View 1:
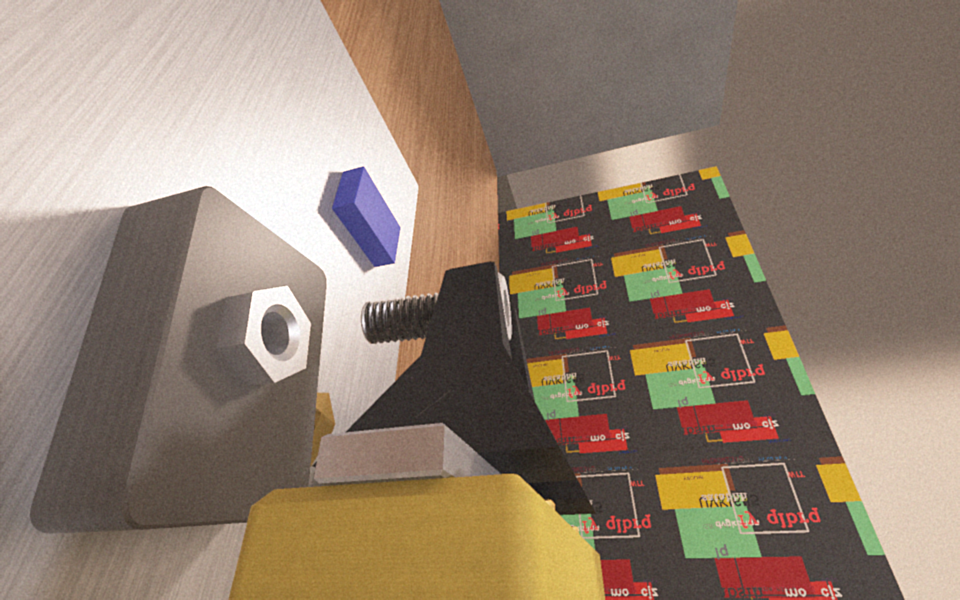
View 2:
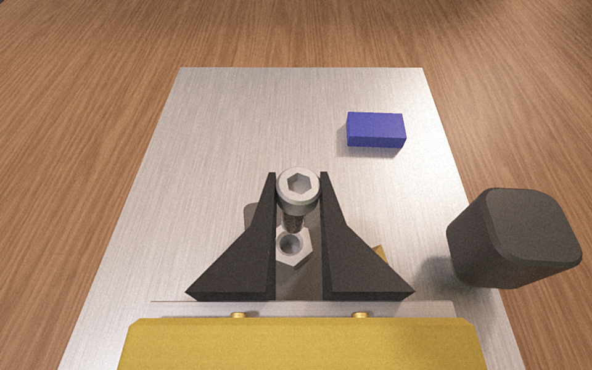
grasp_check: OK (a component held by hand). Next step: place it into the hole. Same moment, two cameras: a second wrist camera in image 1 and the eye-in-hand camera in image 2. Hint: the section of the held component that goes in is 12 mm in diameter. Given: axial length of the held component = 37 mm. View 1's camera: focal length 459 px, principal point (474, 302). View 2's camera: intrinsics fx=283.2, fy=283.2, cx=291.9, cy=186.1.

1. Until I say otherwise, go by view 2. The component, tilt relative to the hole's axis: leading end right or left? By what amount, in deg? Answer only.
5 deg left
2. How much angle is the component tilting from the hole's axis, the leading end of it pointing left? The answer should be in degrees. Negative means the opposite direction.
5
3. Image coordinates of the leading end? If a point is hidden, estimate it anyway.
(292, 223)
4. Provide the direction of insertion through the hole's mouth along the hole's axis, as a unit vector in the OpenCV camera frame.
[0.02, 0.54, 0.84]
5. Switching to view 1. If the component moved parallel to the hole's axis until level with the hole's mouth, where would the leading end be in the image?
(286, 336)
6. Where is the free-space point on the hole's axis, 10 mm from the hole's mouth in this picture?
(312, 327)
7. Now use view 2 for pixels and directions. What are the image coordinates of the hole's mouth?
(289, 242)
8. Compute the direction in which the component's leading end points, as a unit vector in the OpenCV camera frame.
[-0.07, 0.54, 0.84]
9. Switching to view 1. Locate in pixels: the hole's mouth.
(281, 332)
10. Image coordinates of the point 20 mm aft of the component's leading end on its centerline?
(441, 314)
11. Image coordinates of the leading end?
(369, 322)
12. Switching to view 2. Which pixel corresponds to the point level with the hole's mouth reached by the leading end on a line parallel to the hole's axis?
(293, 242)
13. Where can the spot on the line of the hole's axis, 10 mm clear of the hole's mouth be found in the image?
(289, 235)
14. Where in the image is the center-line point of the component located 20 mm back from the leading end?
(295, 204)
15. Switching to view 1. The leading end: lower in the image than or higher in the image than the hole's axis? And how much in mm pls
1.3 mm lower
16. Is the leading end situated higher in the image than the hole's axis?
No
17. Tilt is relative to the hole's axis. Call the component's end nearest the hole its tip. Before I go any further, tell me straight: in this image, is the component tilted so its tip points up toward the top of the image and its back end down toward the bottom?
Yes
